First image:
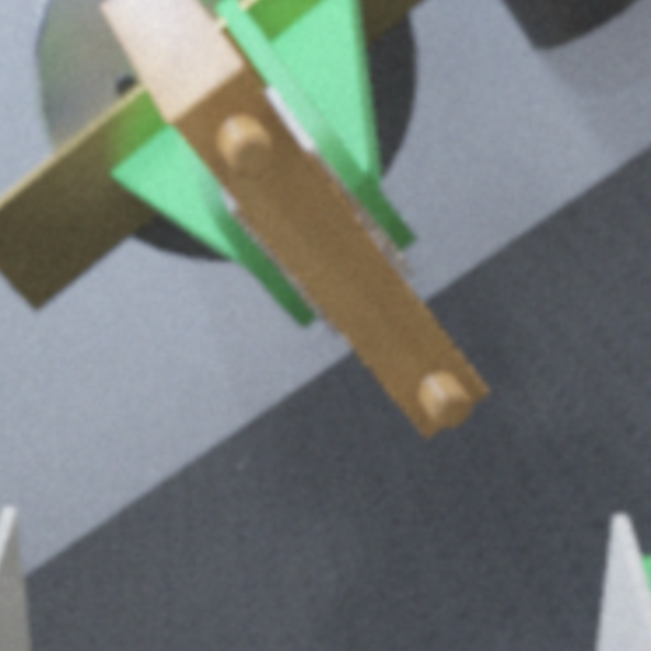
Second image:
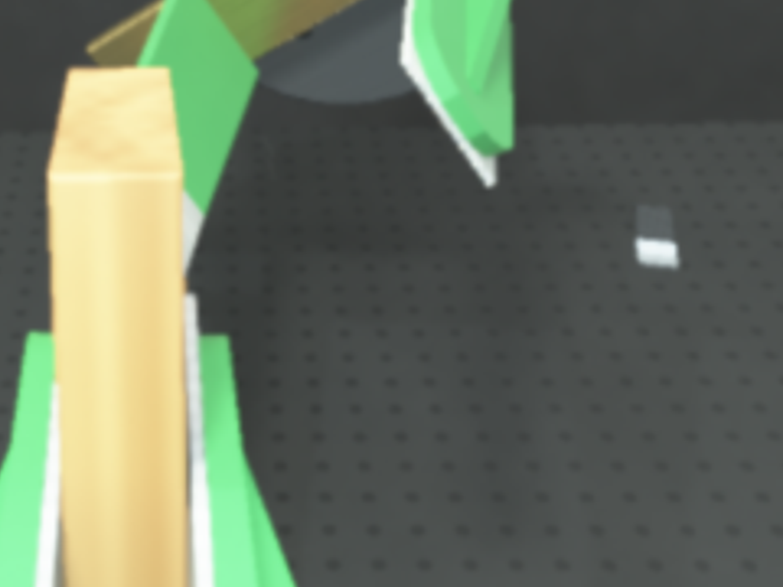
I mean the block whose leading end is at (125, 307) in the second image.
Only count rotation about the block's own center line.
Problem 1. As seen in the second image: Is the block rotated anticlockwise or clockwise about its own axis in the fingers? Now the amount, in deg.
Anticlockwise, 2.0°
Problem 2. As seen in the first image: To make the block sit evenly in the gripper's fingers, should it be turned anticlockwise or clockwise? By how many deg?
Anticlockwise, 2.0°
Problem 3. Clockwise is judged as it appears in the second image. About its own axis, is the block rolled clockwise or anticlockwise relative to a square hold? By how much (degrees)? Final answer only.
Anticlockwise, 2.0°
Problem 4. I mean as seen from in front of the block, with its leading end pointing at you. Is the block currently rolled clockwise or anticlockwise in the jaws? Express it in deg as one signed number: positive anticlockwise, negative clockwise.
-2.0
